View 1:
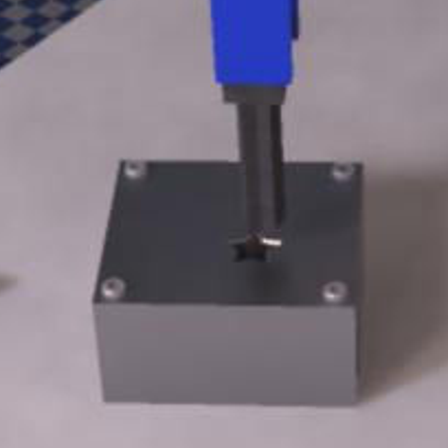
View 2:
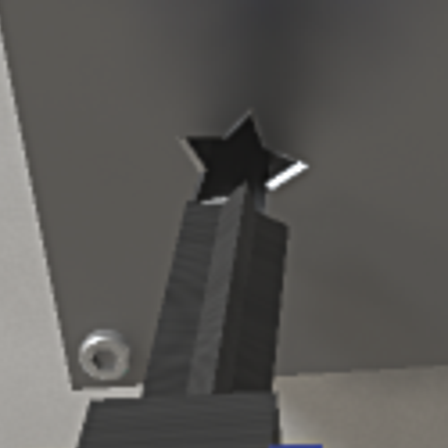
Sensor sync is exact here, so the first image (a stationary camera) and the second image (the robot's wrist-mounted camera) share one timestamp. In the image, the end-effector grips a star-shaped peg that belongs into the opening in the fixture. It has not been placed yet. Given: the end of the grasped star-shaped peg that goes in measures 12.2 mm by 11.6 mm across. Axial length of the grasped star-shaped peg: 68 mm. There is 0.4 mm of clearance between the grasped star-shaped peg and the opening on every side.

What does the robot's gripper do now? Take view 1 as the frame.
Move the star-shaped peg 3 mm to the left and 1 mm further from the camera. Then guide it straight in.
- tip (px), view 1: x=263, y=225
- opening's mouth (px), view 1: x=253, y=247
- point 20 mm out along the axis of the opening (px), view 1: x=250, y=192
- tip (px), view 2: x=234, y=226
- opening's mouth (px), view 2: x=238, y=169
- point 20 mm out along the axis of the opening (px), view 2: x=224, y=247
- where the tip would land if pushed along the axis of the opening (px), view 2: x=239, y=195
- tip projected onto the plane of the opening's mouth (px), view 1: x=264, y=248
